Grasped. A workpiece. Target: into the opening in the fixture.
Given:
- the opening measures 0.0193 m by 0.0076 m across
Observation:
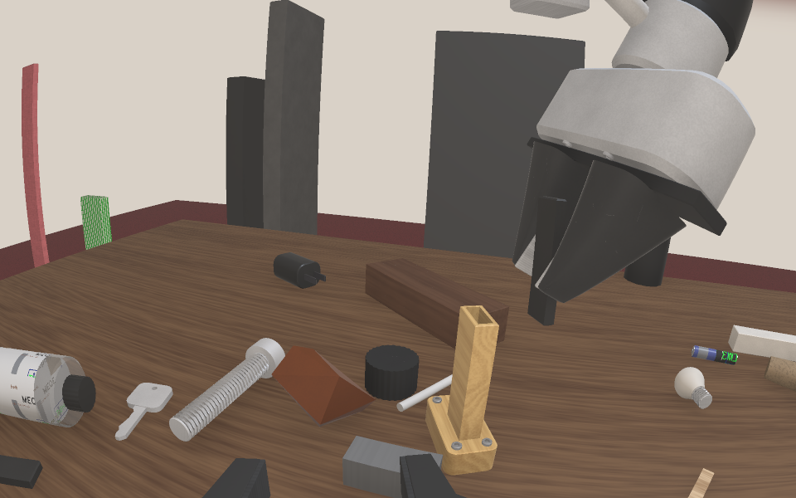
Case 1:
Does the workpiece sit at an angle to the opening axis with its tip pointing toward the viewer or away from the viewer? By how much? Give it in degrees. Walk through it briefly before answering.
If it were straight, the workpiece would be seen about 67° from end-on
It's seen about 72° from end-on
Its back end leans 72 - 67 = 5° away from the viewer, so its tip points toward the viewer
Answer: 5° toward
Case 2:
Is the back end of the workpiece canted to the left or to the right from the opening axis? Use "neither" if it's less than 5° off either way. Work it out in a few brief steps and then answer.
Tip at (540,320)
50 mm back along its center line: (551,214)
If it were straight, that would be at (555,216)
The difference has a component of 4.0 px to the left
At about 2.19 px/mm, that's 4.0 / 2.19 = 1.8 mm
Its back end leans asin(1.8 / 50) = 2° that way, so its tip points to the right
Answer: neither
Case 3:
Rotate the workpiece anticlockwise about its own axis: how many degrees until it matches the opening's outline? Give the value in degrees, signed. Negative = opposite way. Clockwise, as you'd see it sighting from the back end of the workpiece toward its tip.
0
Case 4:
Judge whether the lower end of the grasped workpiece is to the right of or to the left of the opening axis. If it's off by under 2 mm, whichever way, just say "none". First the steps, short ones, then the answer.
Tip at (540,320), opening at (479,315)
Gap along the axis ≈ 0.9 mm
Pushed straight in, it lands at (539,321)
Its miss has a component of 61.1 px to the right
Scale that way ≈ 2.08 px/mm
Offset = 61.1 / 2.08 = 29.4 mm
Answer: right
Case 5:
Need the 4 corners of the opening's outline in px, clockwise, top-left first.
(465,307), (479,306), (493,323), (478,323)
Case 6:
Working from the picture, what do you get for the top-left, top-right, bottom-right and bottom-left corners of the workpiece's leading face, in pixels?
(529,315), (536,314), (551,325), (543,325)
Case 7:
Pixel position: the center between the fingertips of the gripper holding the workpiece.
(535,282)
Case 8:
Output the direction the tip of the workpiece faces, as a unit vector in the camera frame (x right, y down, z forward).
[-0.04, 0.98, 0.18]
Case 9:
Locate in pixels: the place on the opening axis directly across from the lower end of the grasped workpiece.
(479,313)
